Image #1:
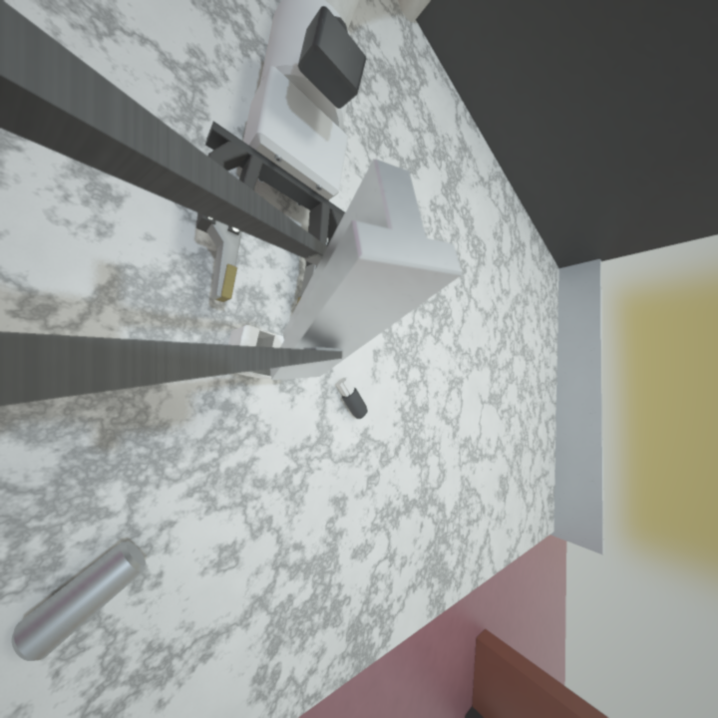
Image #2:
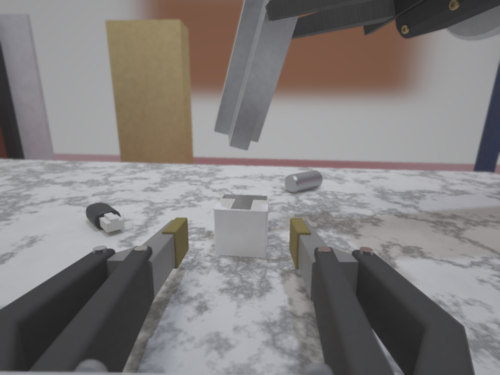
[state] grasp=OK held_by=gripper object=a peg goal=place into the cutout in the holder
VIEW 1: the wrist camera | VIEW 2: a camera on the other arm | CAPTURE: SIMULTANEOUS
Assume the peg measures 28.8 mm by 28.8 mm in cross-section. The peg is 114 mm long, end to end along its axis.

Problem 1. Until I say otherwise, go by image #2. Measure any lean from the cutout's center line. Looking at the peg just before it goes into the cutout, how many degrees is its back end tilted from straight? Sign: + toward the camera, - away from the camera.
+13.0°
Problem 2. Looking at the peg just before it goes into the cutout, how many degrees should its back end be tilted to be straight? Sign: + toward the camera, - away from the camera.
-13.0°
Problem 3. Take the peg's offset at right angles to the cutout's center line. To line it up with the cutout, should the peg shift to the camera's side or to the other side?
the camera's side
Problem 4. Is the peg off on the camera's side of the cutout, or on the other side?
the other side
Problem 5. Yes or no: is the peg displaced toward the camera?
No
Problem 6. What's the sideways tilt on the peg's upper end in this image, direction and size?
Right, 15.3°
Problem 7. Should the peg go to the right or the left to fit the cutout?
It should go to the right.
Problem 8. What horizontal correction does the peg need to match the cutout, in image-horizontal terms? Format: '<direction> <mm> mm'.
right 4 mm
